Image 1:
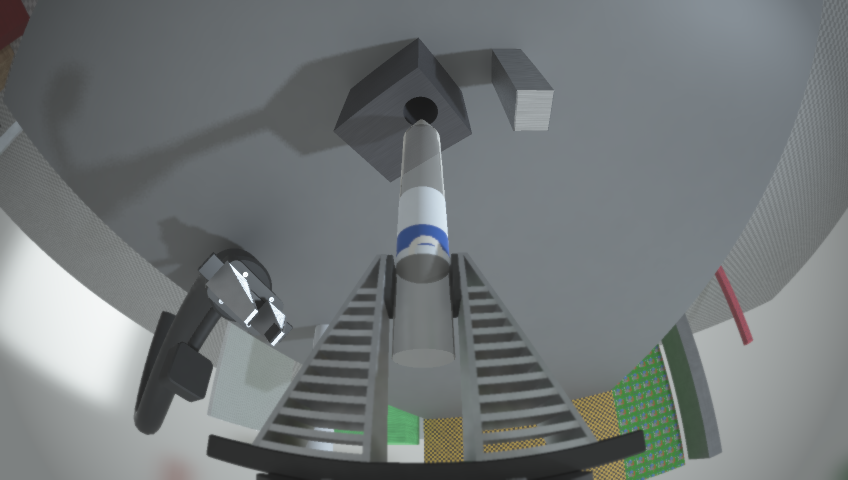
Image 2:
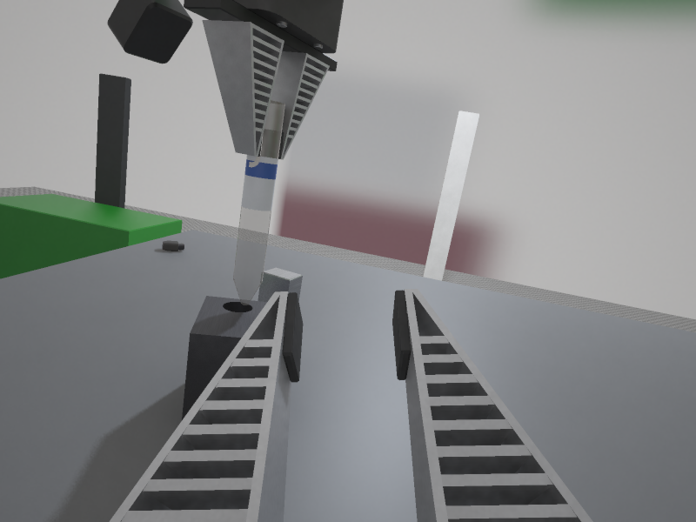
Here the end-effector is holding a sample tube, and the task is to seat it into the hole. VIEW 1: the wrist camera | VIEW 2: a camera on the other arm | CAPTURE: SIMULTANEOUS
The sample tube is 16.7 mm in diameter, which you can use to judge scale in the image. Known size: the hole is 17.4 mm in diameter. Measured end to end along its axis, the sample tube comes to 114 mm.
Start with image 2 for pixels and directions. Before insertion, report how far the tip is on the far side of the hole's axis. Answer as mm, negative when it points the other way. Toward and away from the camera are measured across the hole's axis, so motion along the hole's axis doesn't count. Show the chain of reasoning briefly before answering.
Image 2: tip at [244, 303], hole at [237, 306]
Image 1: tip at [421, 123], hole at [420, 112]
Let g be the gap along the axis, d the offset away from image 2's camera, and s the offset to the right in image 2
s ≈ 3.9 mm
In image 2 it looks 2.1 mm out along the axis: 0.93 g + 0.36 d = 2.1
In image 1 it looks 0.5 mm across the axis (right is positive): 0.78 d + 0.63 s = 0.5
Solving: g = 3.2 mm, d = -2.5 mm
Answer: -2.5
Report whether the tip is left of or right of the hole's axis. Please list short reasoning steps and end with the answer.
Tip at [244, 303], hole at [237, 306]
Gap along the axis ≈ 3.2 mm
Pushed straight in, it lands at [244, 309]
Its miss has a component of 6.7 px right
Scale that way ≈ 1.74 px/mm
Offset = 6.7 / 1.74 = 3.9 mm
Answer: Right
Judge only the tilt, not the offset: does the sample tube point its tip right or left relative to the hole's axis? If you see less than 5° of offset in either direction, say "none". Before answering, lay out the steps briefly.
Tip at [244, 303]
50 mm back along its center line: [255, 220]
If it were straight, that would be at [255, 220]
The difference has a component of 0.0 px right
At about 1.82 px/mm, that's 0.0 / 1.82 = 0.0 mm
Its back end leans asin(0.0 / 50) = 0° that way
Answer: none
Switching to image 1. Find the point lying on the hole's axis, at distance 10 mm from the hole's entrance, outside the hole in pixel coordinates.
[420, 122]
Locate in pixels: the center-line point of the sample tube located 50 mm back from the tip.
[422, 190]
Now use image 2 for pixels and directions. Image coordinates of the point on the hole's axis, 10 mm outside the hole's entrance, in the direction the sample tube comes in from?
[239, 291]
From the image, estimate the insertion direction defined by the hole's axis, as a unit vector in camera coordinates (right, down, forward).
[-0.17, 0.96, 0.23]
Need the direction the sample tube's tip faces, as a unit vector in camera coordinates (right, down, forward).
[-0.17, 0.96, 0.23]
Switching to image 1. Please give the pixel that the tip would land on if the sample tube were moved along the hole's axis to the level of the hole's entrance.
[421, 119]
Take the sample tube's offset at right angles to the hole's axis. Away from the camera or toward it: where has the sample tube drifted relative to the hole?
Away from it
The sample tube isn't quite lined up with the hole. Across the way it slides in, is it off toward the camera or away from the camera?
away
